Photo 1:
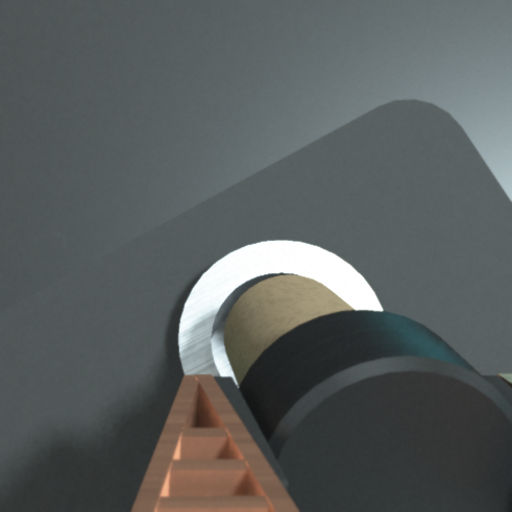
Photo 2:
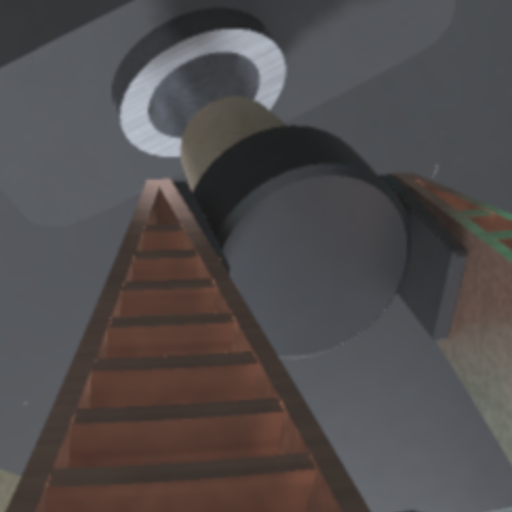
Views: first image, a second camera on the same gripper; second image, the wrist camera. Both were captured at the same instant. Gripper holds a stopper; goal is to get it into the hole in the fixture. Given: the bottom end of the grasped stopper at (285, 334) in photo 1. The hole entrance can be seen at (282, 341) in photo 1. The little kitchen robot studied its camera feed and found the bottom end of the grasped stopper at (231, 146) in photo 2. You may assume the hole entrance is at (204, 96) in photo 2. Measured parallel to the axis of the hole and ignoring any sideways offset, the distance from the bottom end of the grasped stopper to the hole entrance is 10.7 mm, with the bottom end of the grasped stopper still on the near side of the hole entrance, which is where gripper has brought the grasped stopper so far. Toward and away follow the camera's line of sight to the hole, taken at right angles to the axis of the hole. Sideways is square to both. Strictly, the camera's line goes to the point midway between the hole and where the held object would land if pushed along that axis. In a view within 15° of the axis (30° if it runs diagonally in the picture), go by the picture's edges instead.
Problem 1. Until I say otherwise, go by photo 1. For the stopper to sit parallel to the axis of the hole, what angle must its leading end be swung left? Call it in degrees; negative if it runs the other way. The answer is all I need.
-9
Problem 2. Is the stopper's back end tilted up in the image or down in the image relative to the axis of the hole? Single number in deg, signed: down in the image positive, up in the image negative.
27
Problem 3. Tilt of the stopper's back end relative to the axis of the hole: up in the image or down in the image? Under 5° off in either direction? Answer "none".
Down
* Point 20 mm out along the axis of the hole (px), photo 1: (295, 326)
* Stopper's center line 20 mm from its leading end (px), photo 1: (334, 401)
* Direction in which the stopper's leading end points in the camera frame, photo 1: [-0.02, -0.28, 0.96]
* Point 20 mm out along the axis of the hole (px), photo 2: (251, 193)
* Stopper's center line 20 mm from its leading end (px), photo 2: (268, 201)
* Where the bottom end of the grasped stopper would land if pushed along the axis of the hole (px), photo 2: (207, 96)
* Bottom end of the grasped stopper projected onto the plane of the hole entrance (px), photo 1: (279, 341)
